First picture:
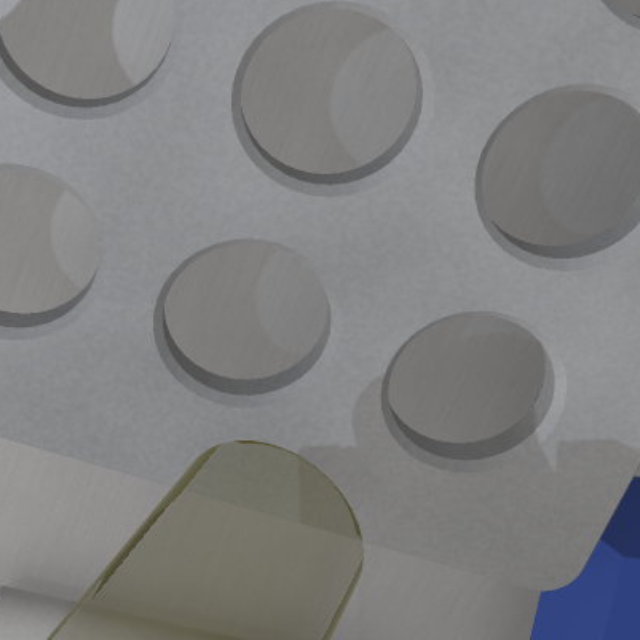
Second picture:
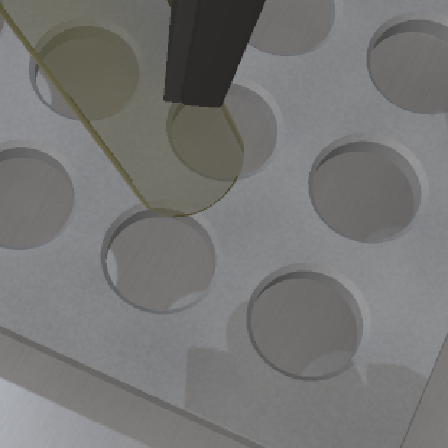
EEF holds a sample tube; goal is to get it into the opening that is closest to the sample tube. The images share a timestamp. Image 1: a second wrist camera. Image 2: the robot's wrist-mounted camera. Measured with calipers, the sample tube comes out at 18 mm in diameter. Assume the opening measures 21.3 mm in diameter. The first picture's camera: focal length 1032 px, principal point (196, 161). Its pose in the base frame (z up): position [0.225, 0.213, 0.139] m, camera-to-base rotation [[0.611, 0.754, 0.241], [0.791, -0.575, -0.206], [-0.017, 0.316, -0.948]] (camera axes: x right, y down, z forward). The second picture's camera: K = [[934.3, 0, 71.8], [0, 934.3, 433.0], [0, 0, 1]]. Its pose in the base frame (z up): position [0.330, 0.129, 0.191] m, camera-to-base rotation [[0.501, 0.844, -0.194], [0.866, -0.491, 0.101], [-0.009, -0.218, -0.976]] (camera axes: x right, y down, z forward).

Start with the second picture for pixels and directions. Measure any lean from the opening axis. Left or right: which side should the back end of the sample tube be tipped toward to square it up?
Right
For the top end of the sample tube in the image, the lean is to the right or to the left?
left
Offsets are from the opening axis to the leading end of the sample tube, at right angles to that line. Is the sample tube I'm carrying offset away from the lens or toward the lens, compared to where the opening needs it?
It's offset toward the lens.
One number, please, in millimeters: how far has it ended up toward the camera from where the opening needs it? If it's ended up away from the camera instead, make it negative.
+1 mm
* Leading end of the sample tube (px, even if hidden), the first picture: (271, 523)
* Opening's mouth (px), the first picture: (247, 325)
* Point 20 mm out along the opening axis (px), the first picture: (252, 413)
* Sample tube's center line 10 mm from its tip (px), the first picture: (227, 592)
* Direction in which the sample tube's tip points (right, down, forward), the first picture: [0.43, -0.27, 0.86]
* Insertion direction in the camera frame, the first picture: [0.02, -0.32, 0.95]
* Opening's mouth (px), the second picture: (161, 256)
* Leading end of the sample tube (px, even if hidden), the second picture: (188, 166)
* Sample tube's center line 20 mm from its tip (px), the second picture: (142, 91)
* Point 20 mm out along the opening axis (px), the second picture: (171, 209)
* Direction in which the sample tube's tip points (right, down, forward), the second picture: [0.42, 0.26, 0.87]
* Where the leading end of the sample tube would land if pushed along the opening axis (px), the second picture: (167, 261)
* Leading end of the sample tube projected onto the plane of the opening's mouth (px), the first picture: (256, 332)
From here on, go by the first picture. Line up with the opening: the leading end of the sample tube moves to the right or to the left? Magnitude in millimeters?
1 mm left
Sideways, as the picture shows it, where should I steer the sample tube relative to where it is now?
Further left
